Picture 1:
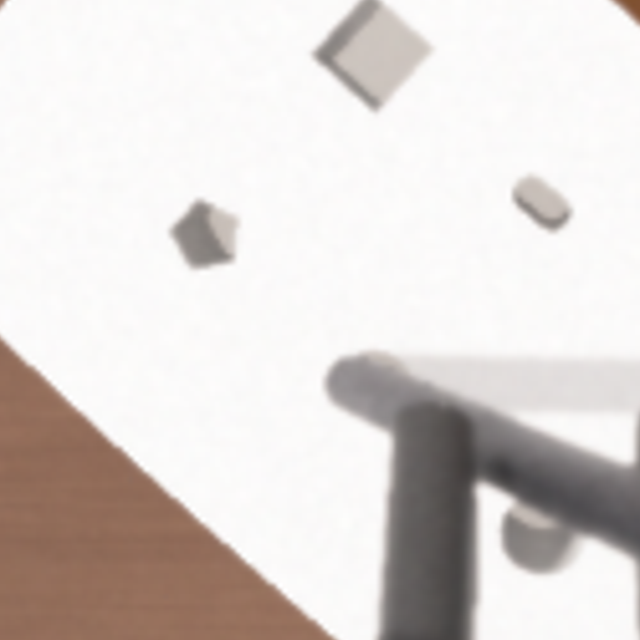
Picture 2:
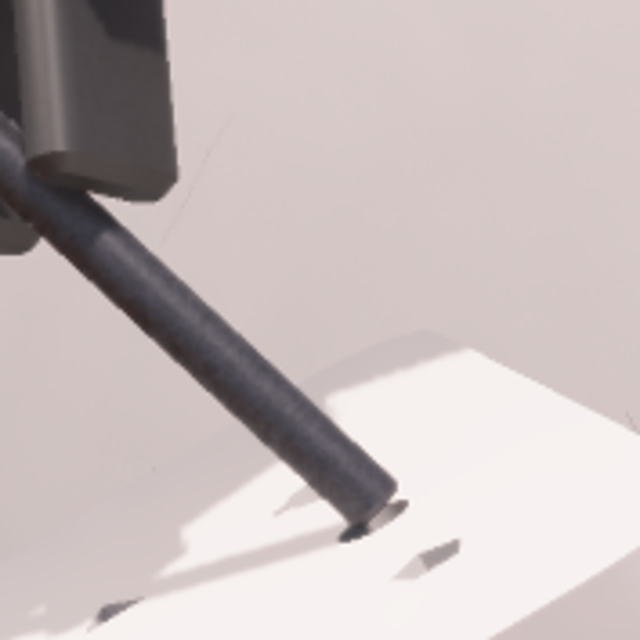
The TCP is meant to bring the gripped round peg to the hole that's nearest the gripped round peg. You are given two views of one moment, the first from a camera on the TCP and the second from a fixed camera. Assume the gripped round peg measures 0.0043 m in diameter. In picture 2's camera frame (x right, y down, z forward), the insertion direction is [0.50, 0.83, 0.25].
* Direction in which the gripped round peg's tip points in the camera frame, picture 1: [-0.40, 0.08, 0.91]
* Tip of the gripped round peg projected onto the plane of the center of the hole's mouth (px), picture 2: (386, 519)
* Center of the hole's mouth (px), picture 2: (373, 521)
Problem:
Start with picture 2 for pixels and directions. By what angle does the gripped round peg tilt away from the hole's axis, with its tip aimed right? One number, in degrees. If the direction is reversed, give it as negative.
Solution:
17
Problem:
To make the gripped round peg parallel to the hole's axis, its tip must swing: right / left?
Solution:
Left
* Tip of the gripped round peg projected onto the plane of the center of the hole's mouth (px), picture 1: (351, 380)
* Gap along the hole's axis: 0.8 mm
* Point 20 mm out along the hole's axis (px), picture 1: (342, 436)
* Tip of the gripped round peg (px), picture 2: (380, 509)
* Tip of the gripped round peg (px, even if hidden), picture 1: (350, 382)
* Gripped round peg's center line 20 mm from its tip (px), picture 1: (451, 429)
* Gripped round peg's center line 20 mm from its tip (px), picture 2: (164, 307)
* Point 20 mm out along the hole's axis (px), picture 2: (230, 269)
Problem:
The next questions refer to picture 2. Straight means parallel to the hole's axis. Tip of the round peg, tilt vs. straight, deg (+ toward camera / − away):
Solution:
16°
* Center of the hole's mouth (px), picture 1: (373, 387)
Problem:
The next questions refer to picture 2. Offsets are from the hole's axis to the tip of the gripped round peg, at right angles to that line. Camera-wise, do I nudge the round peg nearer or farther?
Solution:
farther
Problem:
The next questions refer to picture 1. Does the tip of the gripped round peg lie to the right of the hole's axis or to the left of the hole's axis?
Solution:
Left
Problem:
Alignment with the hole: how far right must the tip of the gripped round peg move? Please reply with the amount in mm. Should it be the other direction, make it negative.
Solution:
1.5
